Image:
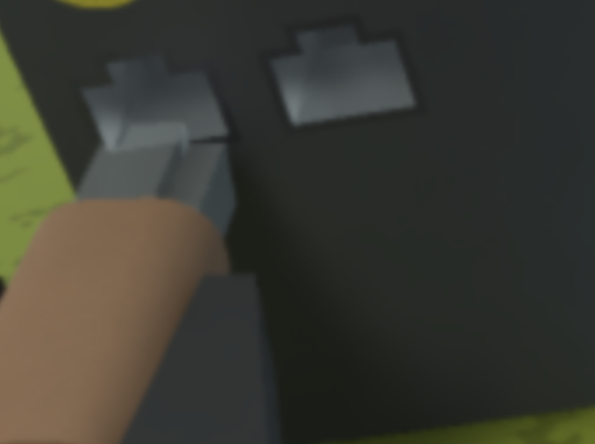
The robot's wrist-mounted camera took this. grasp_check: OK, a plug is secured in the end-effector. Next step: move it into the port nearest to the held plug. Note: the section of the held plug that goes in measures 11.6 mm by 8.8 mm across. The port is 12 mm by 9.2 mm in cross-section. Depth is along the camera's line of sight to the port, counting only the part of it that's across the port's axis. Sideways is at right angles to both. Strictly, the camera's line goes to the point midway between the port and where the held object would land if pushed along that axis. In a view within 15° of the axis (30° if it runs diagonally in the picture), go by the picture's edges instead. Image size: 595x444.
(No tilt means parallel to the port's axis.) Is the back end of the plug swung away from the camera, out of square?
No

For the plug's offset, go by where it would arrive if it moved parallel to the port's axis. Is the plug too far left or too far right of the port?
right

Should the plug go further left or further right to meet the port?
left

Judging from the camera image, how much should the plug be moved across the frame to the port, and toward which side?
3 mm toward the left

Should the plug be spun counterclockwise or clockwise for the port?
Counterclockwise

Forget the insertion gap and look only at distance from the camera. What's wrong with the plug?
Too far from the camera.
